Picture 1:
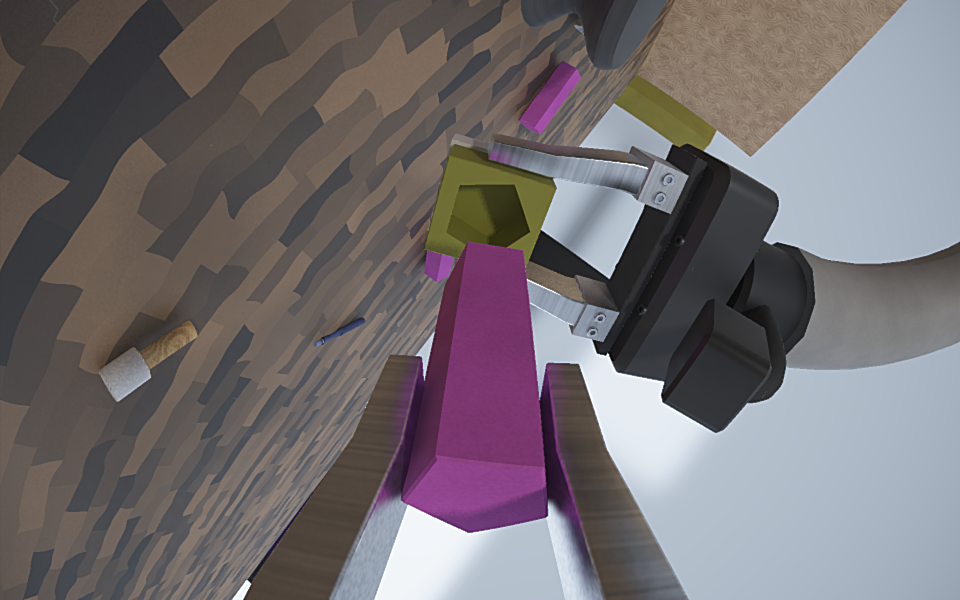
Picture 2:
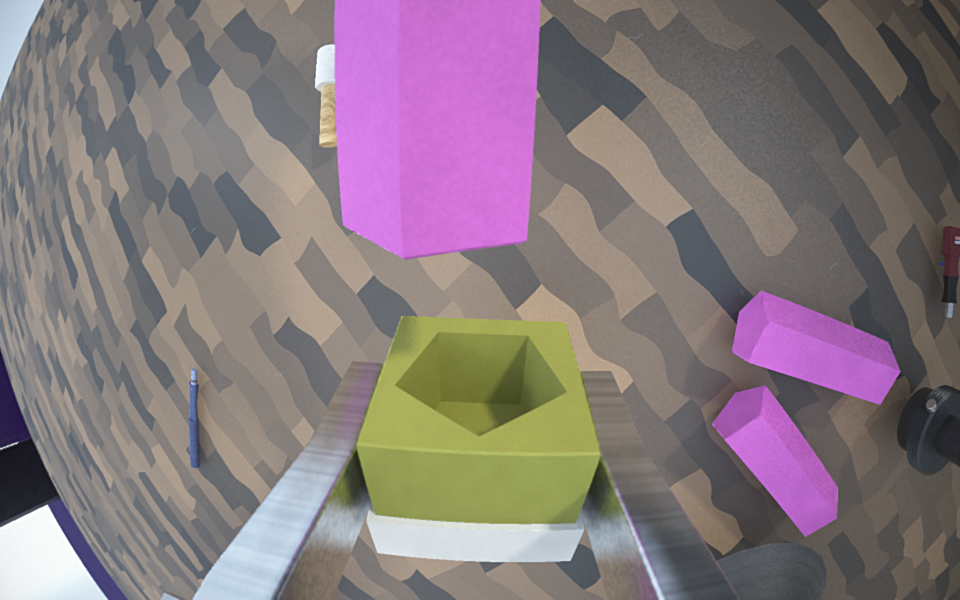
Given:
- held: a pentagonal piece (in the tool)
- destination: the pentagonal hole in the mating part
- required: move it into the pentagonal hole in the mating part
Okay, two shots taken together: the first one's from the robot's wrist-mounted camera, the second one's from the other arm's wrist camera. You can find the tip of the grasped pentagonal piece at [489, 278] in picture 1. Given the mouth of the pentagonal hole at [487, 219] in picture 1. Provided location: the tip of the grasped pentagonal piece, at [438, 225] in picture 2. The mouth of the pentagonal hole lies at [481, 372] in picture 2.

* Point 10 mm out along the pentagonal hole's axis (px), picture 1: [487, 229]
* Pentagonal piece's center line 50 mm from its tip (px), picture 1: [484, 392]
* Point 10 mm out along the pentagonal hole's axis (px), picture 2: [483, 328]
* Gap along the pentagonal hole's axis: 29.8 mm
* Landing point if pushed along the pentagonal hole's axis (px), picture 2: [441, 382]
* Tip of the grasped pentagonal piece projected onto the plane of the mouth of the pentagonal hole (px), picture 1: [491, 239]
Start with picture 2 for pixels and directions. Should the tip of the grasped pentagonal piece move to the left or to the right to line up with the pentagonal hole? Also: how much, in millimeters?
Right, 7.5 mm
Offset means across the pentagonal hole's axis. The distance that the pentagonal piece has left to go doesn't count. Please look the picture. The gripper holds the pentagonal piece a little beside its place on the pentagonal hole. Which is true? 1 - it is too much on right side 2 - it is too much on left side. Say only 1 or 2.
2
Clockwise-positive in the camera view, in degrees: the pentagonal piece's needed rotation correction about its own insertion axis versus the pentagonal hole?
-10°
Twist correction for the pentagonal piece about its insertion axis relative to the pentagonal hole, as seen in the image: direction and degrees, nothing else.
counterclockwise 10°
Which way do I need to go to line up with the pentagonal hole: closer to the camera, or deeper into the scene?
Deeper into the scene.
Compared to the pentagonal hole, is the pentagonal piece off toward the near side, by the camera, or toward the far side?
Toward the near side, 3.1 mm.
